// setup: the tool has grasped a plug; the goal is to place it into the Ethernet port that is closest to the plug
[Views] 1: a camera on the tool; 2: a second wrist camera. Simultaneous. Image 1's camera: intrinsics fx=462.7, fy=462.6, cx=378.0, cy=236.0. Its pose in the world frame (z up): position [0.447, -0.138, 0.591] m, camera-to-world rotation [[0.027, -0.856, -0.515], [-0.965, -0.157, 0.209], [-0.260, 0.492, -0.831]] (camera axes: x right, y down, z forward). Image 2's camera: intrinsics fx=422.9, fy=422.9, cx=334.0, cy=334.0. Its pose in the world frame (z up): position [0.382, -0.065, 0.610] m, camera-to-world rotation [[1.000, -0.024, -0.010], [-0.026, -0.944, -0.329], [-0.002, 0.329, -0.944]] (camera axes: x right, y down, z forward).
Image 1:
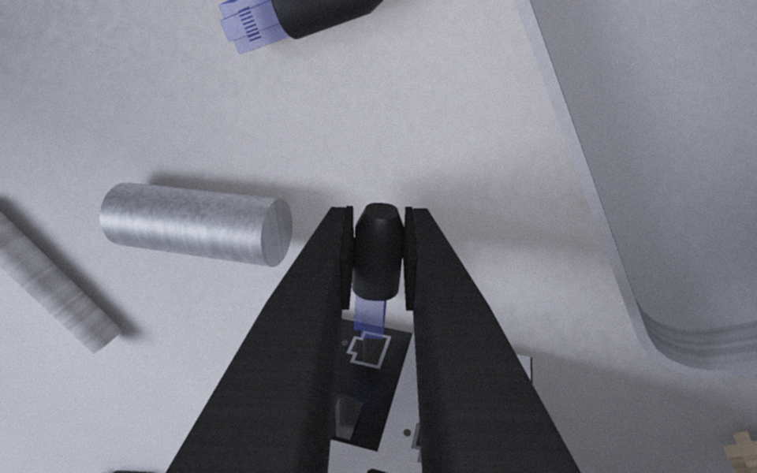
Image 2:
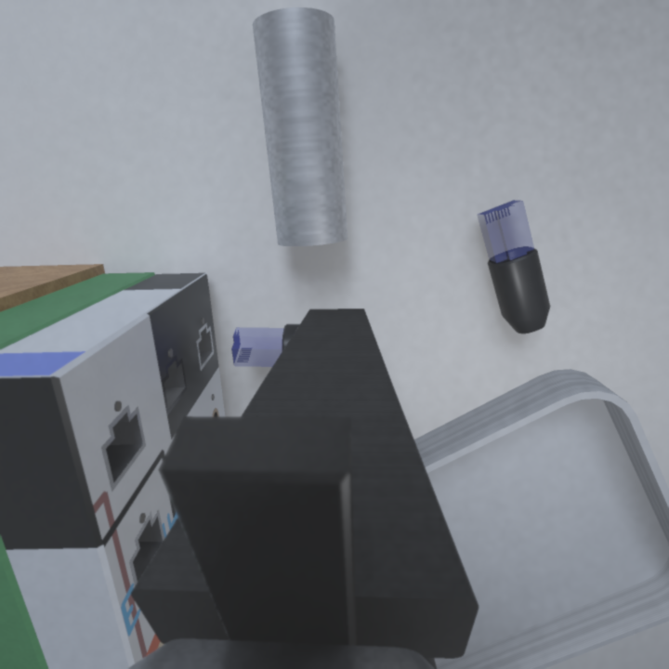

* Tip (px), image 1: (372, 325)
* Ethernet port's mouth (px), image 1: (371, 348)
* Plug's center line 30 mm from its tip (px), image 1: (378, 242)
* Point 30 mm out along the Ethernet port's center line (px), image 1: (373, 271)
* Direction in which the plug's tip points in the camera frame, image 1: [-0.07, 0.85, 0.52]
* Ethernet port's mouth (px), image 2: (205, 347)
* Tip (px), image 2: (236, 346)
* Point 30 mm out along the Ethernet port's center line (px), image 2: (302, 345)
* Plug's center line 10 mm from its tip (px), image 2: (268, 346)
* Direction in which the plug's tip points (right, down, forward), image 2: [-1.00, -0.02, 0.00]
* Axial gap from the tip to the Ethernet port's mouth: 9.4 mm
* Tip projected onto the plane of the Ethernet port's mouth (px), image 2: (205, 347)
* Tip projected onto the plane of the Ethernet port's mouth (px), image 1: (371, 348)

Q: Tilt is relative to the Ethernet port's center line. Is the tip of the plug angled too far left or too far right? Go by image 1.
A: Too far left

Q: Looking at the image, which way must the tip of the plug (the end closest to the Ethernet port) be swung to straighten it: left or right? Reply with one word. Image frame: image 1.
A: right

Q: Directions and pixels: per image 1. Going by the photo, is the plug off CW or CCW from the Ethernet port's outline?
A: It's off 15° CCW.

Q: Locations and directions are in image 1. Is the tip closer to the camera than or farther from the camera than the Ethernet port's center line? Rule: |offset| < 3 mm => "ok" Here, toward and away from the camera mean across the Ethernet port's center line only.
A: ok

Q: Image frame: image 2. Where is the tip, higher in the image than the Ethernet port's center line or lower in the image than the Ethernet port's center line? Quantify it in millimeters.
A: Higher, 0.1 mm
